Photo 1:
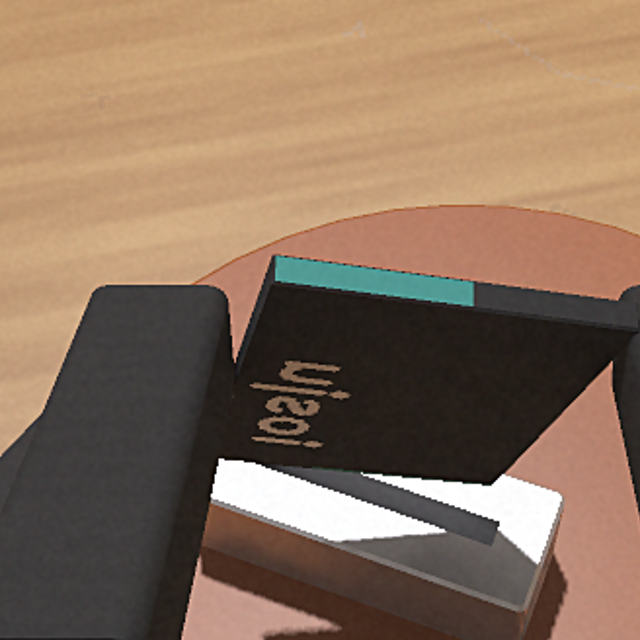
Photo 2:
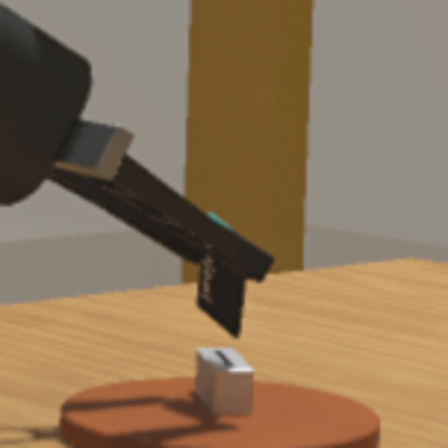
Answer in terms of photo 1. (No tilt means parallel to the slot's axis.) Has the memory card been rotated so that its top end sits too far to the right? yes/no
yes

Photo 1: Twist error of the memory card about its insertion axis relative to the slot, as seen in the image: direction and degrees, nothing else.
counterclockwise 21°

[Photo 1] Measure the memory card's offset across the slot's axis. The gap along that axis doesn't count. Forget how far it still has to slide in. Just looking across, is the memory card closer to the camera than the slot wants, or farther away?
closer

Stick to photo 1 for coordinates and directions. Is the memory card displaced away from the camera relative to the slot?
No

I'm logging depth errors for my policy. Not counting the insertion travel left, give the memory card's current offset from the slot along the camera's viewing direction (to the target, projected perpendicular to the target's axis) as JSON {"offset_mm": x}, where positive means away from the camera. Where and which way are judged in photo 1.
{"offset_mm": -2.3}

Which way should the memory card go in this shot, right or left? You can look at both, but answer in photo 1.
It should go right.

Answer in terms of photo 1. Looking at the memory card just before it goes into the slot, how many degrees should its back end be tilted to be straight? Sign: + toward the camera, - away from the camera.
-6°

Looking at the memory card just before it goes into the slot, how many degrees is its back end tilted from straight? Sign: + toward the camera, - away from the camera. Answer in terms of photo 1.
+6°
